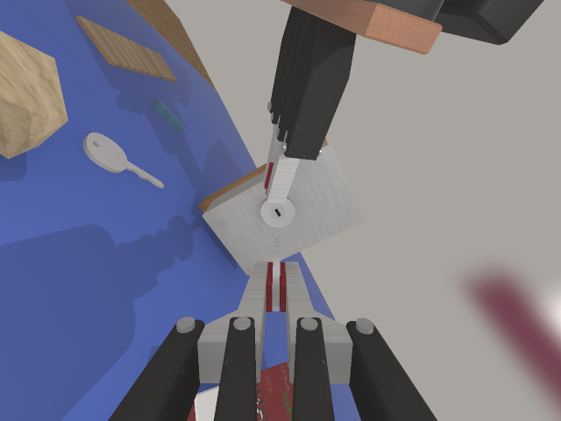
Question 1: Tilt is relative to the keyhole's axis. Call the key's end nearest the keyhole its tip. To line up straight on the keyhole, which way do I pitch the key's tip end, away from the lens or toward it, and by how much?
Toward the lens, 5.3°

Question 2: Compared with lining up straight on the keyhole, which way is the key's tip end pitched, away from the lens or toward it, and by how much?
Away from the lens, 5.3°

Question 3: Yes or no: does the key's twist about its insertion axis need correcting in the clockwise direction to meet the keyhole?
No
